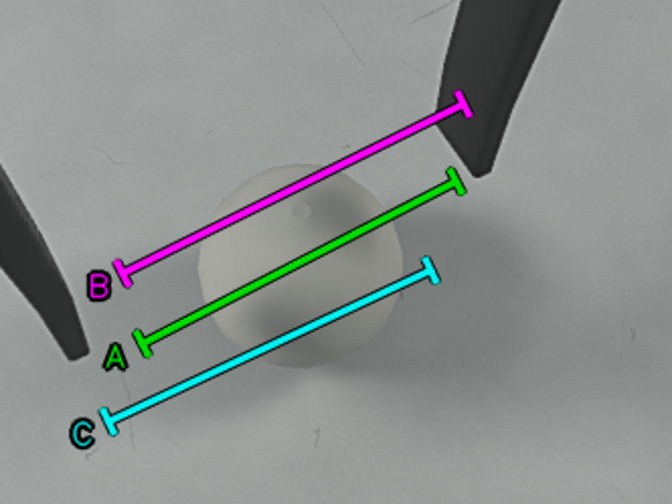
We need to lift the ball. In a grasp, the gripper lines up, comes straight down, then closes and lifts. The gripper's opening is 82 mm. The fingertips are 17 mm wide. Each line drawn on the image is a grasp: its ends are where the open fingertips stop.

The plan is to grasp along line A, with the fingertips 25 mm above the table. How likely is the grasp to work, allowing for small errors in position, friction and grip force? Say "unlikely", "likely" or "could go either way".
likely
